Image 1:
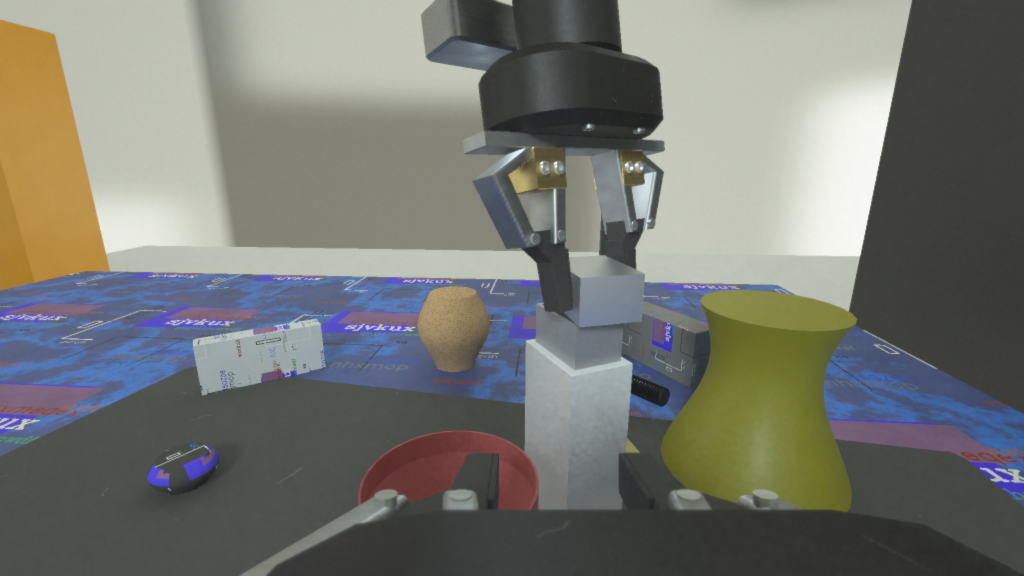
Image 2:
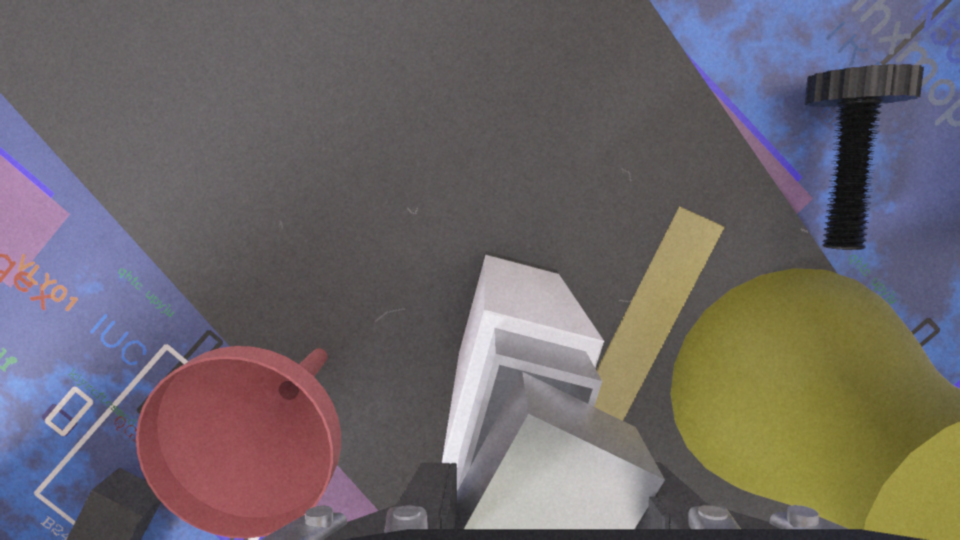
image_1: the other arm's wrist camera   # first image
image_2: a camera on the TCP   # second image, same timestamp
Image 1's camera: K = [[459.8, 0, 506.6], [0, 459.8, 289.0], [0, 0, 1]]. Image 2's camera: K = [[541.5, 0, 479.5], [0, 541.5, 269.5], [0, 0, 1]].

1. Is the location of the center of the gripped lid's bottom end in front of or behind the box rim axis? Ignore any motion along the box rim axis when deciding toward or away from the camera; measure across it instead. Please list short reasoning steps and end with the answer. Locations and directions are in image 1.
Image 1: leading end at (592, 310), box rim at (577, 311)
Image 2: leading end at (536, 474), box rim at (526, 442)
Let g be the gap along the axis, d the offset away from image 1's camera, and s the offset to the right in image 1
s ≈ 7.0 mm
In image 1 it looks 0.8 mm out along the axis: 0.95 g + 0.3 d = 0.8
In image 2 it looks 1.2 mm across the axis (right is positive): 0.84 d + 0.54 s = 1.2
Solving: g = 1.8 mm, d = -3.1 mm
Answer: in front
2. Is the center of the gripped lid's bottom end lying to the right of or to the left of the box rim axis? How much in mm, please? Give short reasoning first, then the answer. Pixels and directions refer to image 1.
Leading end at (592, 310), box rim at (577, 311)
Gap along the axis ≈ 1.8 mm
Pushed straight on, it lands at (592, 313)
Its miss has a component of 14.5 px to the right
Scale that way ≈ 2.06 px/mm
Offset = 14.5 / 2.06 = 7.0 mm
Answer: 7.0 mm right
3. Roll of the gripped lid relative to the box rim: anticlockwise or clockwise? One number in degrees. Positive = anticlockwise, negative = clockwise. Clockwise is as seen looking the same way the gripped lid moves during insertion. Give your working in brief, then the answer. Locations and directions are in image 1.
Across its leading end, its midline runs from (563, 312) to (620, 307)
Matched to the box rim, that would run from (565, 314) to (617, 306)
So it's rolled about 12° clockwise
Answer: -12
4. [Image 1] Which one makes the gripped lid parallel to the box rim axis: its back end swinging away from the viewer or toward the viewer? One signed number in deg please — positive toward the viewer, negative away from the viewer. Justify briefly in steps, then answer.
If it were straight, the gripped lid would be seen about 73° from end-on
It's seen about 72° from end-on
Its back end leans 73 - 72 = 1° toward the viewer, so its leading end points away from the viewer
Answer: -1
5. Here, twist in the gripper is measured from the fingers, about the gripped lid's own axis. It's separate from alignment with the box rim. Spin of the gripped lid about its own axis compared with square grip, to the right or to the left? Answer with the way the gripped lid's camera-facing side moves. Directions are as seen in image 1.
left
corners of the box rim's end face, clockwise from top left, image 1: (536, 303), (578, 297), (623, 319), (576, 326)
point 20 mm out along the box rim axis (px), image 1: (579, 271)
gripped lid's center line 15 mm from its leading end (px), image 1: (593, 280)
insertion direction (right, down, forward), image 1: [0.00, 0.96, 0.26]
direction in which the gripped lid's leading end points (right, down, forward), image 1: [0.01, 0.96, 0.27]
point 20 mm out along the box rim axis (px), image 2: (533, 490)
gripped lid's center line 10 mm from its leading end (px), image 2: (539, 499)
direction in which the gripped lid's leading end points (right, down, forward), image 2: [0.03, -0.18, 0.98]
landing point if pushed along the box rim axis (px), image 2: (535, 470)
